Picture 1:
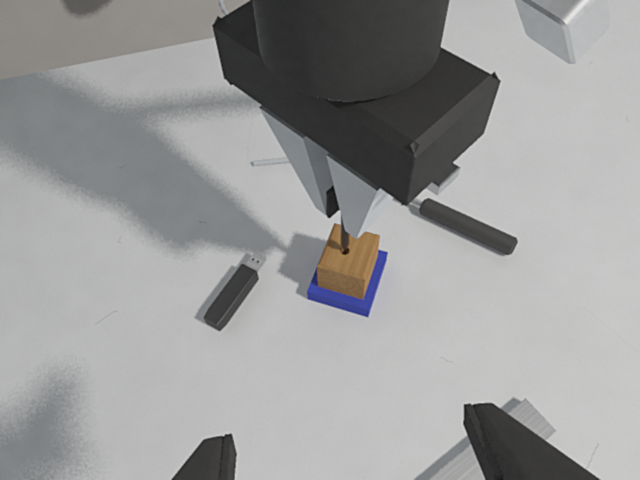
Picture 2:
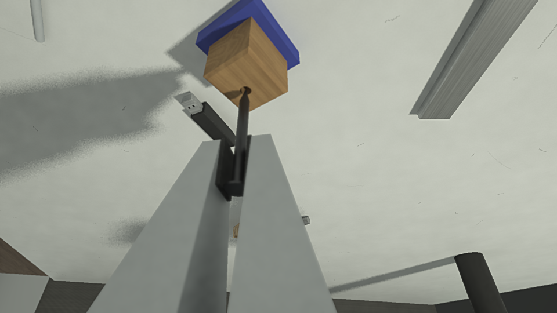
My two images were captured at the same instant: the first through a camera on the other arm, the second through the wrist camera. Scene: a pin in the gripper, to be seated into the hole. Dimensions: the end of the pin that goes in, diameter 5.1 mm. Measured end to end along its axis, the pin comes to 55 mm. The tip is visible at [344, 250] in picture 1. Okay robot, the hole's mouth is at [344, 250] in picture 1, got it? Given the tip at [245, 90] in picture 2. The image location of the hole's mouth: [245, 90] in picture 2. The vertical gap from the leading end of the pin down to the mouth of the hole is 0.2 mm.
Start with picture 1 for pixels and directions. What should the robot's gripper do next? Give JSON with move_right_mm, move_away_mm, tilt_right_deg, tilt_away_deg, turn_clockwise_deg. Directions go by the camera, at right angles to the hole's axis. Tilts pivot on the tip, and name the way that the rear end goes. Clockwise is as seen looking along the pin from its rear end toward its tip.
{"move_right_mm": 0.0, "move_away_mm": -0.1, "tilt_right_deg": 0, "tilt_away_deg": 0, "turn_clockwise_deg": 0}
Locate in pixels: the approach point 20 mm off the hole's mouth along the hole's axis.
[345, 231]
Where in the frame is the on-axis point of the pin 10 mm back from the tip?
[344, 240]
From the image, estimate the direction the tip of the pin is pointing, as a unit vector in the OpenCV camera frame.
[0.03, 0.54, 0.84]
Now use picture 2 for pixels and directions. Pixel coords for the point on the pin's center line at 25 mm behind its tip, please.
[242, 129]
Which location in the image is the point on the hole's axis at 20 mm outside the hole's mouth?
[243, 121]
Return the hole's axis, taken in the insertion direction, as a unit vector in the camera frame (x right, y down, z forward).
[0.00, -0.82, 0.57]
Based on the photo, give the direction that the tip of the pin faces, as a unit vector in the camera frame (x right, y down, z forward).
[0.00, -0.82, 0.57]
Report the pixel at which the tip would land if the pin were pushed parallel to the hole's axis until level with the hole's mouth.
[245, 90]
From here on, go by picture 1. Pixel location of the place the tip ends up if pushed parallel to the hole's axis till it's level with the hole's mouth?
[344, 250]
